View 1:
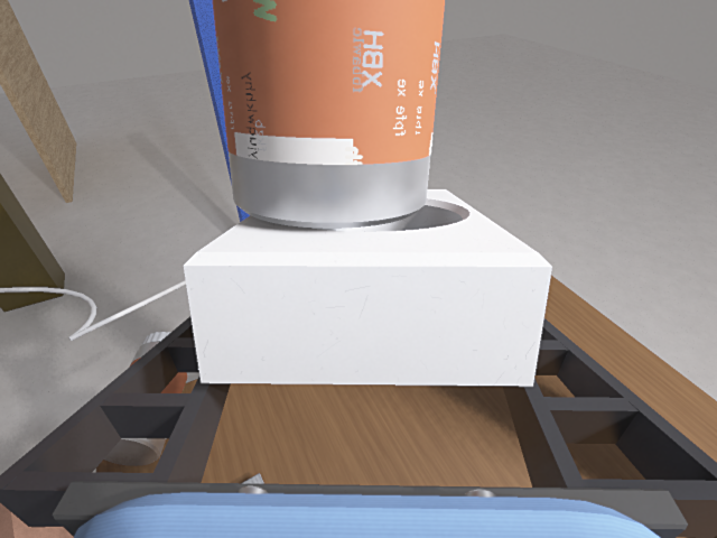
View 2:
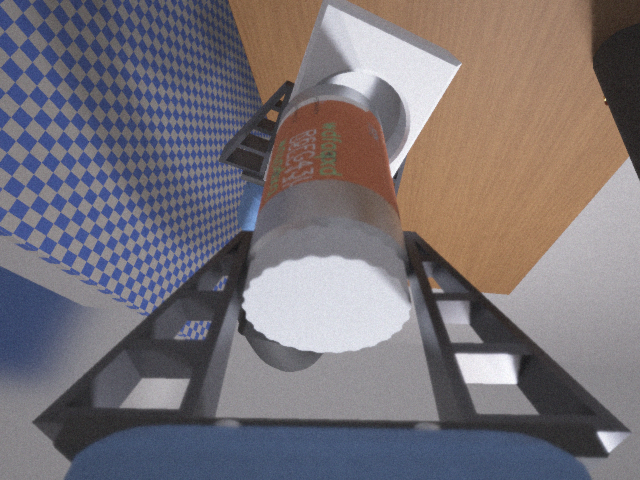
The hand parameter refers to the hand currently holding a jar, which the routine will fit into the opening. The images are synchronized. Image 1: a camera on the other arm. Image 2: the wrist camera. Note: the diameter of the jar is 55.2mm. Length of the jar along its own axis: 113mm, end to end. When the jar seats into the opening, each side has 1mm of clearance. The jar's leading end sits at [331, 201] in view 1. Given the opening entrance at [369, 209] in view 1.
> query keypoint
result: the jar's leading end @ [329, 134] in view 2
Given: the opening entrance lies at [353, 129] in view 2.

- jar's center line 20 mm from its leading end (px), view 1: [331, 130]
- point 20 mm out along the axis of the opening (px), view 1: [369, 142]
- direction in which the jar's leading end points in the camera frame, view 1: [-0.02, 0.92, 0.40]
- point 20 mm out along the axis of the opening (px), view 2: [355, 145]
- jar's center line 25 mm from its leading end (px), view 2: [329, 159]
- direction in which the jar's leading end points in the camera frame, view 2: [0.03, -0.71, 0.71]
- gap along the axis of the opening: 3.2 mm
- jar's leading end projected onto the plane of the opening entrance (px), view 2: [329, 132]
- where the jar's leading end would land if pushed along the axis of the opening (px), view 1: [331, 212]

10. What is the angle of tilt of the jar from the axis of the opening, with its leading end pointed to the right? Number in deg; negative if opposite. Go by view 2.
1

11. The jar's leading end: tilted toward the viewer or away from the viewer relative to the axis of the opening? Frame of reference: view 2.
toward

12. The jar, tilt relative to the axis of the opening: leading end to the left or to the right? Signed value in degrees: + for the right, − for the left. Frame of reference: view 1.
-1
